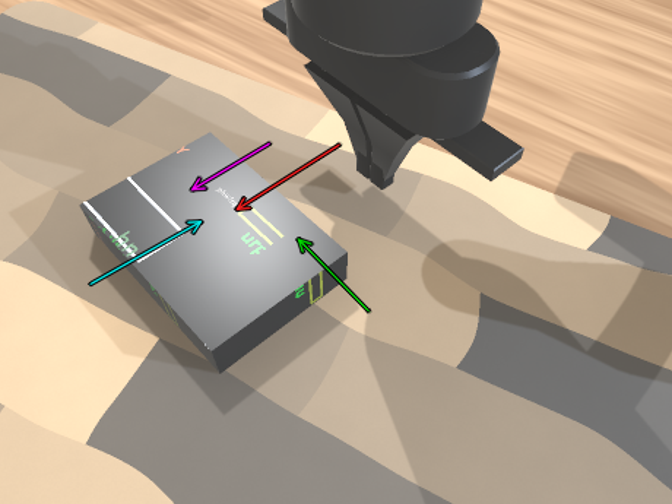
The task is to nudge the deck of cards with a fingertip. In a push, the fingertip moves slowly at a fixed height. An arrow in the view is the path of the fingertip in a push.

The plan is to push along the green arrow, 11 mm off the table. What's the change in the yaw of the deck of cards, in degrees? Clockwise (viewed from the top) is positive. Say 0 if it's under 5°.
-18
